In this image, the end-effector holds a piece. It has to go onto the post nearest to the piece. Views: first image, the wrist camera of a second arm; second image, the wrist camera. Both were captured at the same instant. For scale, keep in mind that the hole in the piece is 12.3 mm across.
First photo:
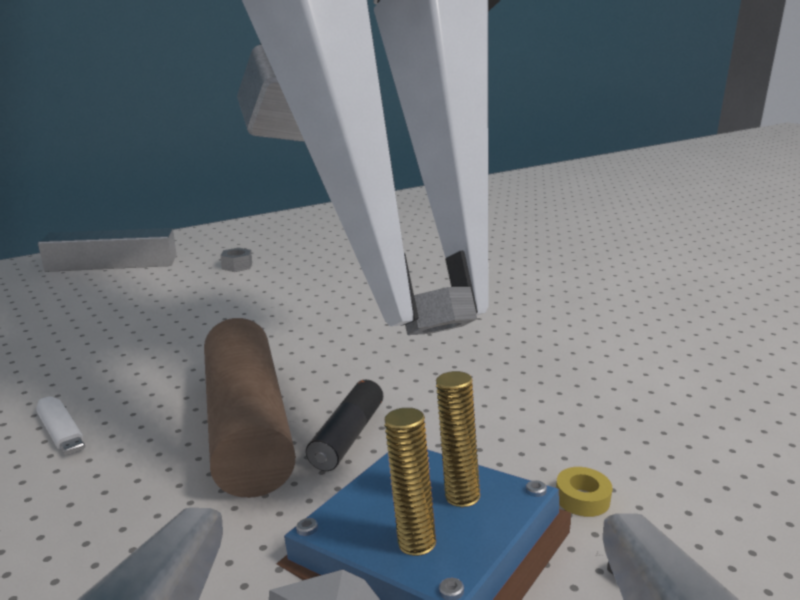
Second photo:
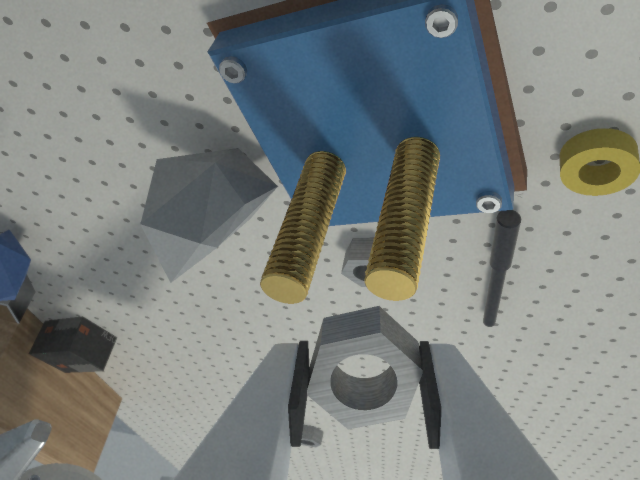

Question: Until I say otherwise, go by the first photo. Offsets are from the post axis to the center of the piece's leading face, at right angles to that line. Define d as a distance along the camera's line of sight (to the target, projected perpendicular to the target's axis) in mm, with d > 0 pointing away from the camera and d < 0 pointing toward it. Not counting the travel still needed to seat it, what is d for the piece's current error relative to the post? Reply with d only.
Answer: -0.7
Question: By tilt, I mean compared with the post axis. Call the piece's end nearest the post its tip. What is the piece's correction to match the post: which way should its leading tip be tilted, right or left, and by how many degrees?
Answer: Left, 8 degrees
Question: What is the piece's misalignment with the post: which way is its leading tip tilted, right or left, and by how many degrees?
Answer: Right, 8 degrees
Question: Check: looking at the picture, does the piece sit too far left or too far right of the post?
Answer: Too far left
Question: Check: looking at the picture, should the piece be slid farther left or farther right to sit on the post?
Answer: Farther right
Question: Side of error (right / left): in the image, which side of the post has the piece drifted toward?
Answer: Left
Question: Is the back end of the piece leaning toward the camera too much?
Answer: No
